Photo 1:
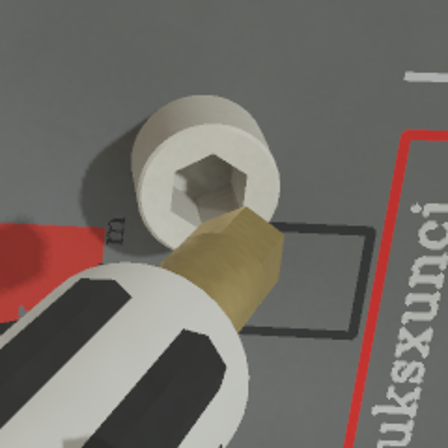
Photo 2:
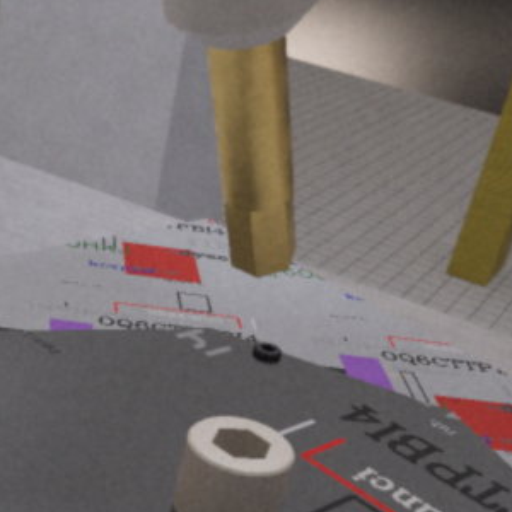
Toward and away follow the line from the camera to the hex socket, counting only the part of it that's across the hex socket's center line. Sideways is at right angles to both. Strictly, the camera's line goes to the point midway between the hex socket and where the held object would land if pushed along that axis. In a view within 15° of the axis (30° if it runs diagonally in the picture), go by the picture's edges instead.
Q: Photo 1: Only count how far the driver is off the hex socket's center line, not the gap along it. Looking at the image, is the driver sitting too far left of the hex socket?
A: No

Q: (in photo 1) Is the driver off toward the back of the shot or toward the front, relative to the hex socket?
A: Toward the front

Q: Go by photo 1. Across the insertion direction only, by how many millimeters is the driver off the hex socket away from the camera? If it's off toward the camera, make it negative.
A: -3.5 mm

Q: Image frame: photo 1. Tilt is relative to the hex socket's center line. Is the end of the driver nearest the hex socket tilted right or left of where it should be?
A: right

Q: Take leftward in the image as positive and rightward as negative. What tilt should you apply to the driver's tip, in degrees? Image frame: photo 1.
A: 18°

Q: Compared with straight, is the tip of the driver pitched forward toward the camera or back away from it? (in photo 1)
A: The tip is pitched back away from the camera.

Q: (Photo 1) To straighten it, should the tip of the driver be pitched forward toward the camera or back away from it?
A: The tip should be pitched forward toward the camera.

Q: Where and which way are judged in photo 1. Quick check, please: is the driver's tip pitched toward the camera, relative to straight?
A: No
